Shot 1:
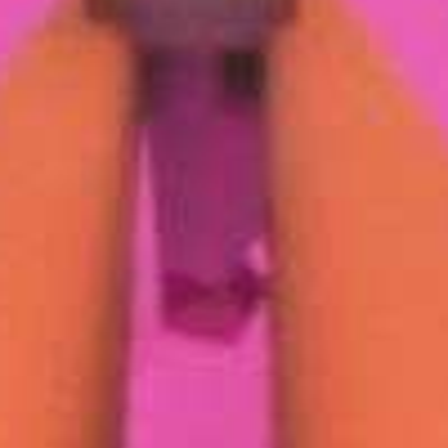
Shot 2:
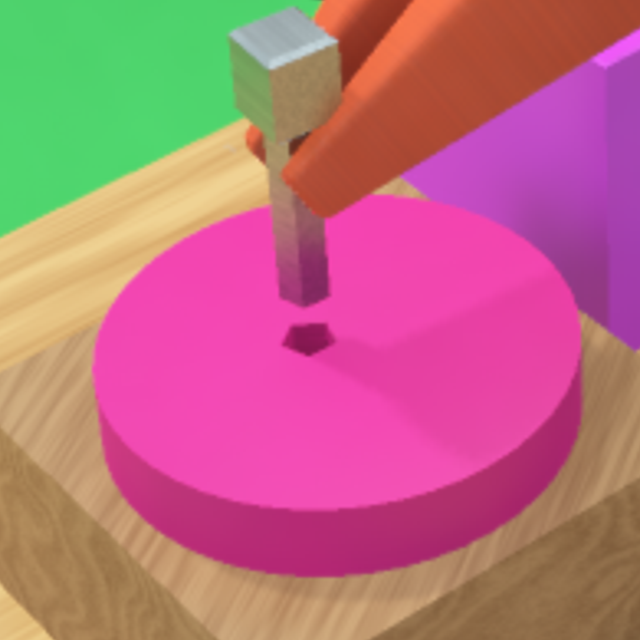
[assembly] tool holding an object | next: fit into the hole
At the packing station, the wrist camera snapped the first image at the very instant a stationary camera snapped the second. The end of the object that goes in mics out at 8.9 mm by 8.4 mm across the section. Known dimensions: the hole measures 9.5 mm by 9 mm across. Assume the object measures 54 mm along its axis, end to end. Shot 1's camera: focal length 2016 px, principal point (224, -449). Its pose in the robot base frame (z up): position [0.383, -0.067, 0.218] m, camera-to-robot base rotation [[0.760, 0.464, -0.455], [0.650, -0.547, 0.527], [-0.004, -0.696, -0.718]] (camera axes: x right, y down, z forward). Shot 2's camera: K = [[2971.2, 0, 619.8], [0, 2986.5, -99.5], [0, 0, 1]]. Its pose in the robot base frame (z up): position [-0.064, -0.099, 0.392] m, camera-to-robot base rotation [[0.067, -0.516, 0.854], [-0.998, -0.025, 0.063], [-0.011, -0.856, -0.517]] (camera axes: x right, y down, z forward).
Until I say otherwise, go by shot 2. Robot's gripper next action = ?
Roll the object 4 deg anticlockwise, as seen from its top. Then push it straight in.
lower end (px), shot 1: (205, 232)
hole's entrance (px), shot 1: (210, 290)
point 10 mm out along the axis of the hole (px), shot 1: (209, 234)
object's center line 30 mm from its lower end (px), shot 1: (196, 24)
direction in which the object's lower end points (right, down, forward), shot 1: [0.01, 0.70, 0.71]
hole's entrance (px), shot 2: (308, 337)
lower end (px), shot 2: (305, 291)
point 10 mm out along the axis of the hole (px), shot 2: (305, 292)
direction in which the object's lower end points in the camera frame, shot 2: [0.01, 0.85, 0.53]
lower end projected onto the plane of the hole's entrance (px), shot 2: (309, 338)
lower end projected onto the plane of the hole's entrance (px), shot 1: (207, 290)
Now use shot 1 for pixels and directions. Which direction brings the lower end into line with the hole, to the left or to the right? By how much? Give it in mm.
right, 0.3 mm
